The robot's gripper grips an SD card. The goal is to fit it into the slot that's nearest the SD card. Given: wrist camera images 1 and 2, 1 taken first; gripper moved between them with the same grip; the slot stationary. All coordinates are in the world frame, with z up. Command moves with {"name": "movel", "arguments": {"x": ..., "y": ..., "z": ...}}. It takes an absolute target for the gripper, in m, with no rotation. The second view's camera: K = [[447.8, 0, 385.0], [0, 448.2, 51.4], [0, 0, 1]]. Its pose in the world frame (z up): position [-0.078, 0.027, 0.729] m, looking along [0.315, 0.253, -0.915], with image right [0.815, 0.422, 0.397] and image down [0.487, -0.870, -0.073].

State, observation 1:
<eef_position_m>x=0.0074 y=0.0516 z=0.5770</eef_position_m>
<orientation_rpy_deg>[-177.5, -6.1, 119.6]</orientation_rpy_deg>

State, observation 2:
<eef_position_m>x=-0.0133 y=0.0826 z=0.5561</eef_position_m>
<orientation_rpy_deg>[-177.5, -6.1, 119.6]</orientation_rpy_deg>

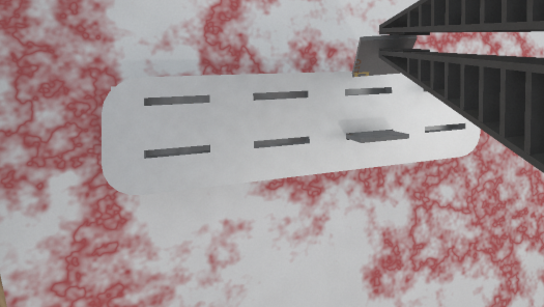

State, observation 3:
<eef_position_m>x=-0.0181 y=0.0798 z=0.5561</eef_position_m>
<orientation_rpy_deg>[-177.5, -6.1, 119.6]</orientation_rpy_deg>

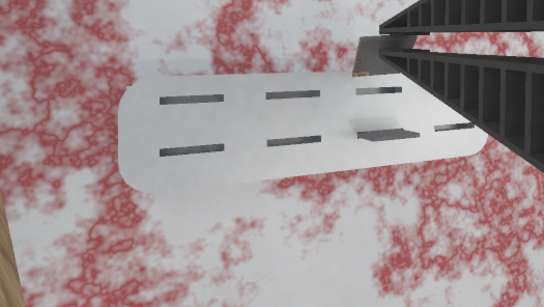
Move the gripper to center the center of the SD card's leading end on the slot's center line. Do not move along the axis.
{"name": "movel", "arguments": {"x": -0.0085, "y": 0.0756, "z": 0.5561}}
